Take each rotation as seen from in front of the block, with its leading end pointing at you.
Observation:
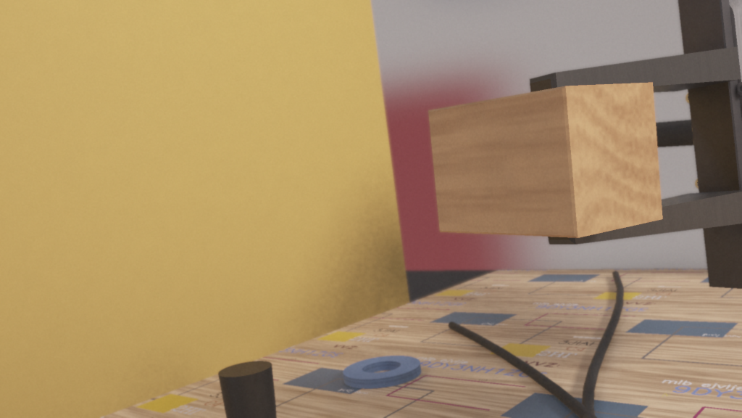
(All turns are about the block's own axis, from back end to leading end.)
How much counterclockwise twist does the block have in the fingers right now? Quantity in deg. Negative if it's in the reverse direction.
-2
